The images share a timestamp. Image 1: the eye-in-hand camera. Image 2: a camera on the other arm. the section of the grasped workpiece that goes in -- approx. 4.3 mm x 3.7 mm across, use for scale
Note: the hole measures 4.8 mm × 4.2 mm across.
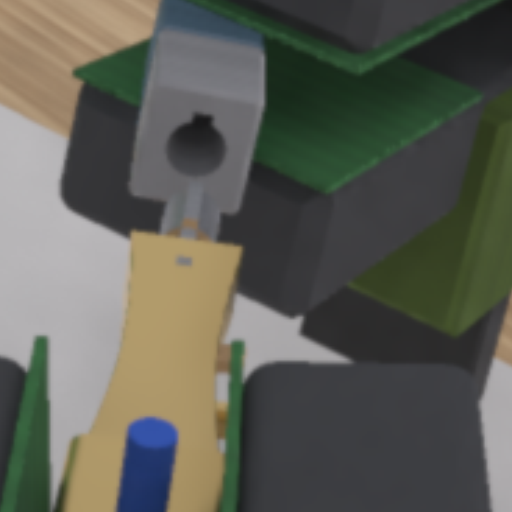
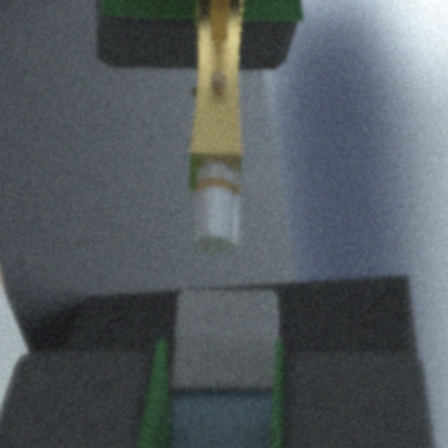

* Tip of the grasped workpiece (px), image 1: (192, 213)
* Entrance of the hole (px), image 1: (196, 149)
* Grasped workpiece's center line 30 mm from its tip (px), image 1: (148, 478)
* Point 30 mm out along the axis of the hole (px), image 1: (180, 379)
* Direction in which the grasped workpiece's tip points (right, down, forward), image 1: [0.00, -0.29, 0.96]
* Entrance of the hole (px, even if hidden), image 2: (229, 306)
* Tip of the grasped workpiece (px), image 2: (213, 245)
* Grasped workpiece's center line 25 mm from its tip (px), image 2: (218, 44)
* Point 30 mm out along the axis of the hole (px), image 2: (239, 49)
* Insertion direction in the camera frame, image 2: [0.00, 0.79, -0.62]
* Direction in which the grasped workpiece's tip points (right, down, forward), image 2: [0.02, 0.76, -0.65]
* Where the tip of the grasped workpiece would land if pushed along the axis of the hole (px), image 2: (210, 304)
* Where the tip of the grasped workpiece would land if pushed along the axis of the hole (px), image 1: (195, 172)

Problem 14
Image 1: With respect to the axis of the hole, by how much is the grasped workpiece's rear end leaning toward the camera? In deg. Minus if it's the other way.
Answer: -1

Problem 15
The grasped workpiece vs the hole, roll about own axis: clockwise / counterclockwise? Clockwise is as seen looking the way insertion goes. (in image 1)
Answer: Counterclockwise

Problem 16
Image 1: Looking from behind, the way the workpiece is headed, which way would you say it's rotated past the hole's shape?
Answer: Counterclockwise.

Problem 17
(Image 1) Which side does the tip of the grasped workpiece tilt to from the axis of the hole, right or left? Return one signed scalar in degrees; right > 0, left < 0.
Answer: 3

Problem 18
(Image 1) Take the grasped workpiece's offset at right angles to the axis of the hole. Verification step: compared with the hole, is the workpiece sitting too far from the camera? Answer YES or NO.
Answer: YES

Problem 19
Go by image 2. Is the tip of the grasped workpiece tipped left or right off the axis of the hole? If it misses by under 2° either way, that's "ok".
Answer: ok
